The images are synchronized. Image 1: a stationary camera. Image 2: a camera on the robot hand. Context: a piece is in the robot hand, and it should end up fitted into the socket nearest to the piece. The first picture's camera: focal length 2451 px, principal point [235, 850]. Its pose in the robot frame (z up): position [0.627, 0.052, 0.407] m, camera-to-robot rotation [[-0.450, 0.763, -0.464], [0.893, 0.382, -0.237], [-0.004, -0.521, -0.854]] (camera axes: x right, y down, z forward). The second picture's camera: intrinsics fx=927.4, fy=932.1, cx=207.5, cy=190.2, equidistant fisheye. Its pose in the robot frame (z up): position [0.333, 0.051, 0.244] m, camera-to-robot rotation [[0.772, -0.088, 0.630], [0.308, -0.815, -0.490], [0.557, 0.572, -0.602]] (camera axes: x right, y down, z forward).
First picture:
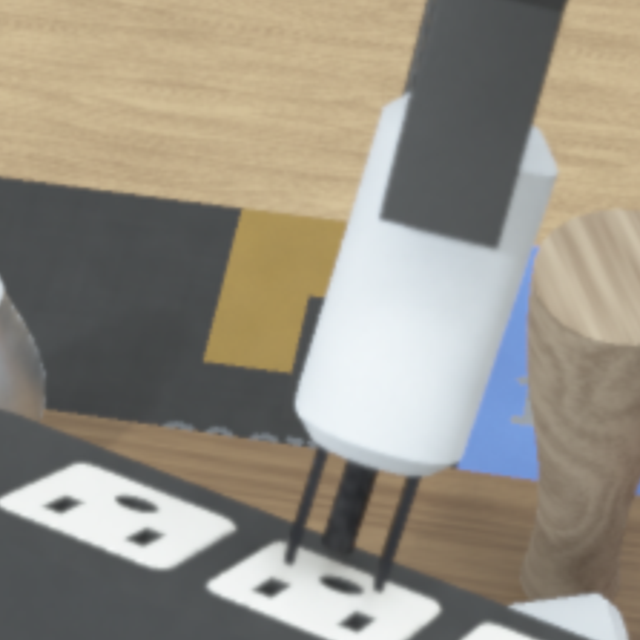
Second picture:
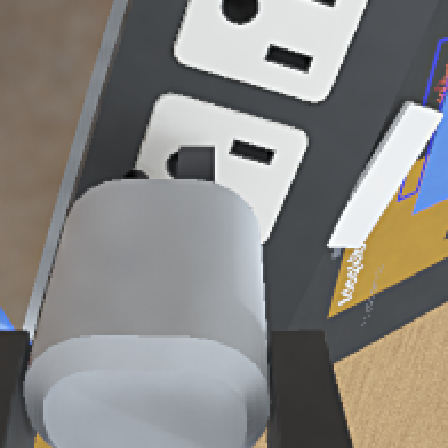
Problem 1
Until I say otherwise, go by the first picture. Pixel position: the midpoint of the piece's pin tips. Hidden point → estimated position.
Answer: [334, 561]
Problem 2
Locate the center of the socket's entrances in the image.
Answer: [327, 595]
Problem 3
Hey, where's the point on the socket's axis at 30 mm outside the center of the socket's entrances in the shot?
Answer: [389, 385]
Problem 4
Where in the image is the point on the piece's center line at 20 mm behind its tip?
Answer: [378, 425]
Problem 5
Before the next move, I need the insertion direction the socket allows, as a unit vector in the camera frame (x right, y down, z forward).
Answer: [-0.25, 0.86, 0.44]
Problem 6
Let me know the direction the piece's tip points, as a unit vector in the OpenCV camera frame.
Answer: [-0.28, 0.87, 0.41]
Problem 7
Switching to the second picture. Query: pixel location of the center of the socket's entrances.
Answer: [214, 174]
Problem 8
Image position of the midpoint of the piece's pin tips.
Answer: [168, 179]
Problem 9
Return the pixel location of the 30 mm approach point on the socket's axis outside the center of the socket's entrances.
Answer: [218, 272]
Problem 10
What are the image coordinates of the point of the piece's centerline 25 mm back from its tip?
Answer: [160, 257]
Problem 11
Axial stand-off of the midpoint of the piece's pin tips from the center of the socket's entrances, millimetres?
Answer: 2.1 mm
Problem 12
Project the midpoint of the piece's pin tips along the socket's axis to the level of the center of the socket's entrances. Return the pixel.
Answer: [169, 173]
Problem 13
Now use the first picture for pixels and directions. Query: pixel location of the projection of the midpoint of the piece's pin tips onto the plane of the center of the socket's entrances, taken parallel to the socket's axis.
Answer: [330, 575]
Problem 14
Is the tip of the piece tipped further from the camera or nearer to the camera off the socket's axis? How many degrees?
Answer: 2° nearer
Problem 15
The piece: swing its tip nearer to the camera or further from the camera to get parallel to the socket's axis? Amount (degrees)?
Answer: 2° further
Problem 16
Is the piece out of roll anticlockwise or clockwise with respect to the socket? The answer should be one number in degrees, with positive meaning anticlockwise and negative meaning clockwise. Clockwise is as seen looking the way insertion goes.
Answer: +18
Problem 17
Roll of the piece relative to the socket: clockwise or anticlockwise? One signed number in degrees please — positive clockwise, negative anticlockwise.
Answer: -18
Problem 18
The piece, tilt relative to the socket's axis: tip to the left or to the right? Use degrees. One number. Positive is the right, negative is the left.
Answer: -1
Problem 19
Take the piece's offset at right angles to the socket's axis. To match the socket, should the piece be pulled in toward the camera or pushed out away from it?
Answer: Pulled in
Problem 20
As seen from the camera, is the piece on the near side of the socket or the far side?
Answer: far
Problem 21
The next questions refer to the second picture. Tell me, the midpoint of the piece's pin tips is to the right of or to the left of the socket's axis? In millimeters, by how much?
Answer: 8.2 mm left
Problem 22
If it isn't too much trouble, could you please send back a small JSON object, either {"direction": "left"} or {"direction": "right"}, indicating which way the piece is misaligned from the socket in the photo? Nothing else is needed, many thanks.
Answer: {"direction": "left"}
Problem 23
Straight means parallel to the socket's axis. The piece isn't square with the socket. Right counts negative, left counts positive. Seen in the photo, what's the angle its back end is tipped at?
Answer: 2°
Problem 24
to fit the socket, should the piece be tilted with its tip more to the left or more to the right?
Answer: left
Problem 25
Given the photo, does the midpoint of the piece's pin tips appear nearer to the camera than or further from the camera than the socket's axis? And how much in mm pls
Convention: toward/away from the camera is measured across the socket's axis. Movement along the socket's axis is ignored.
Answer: 0.1 mm nearer
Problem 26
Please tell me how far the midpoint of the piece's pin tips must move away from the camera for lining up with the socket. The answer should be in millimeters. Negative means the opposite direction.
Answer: +0.1
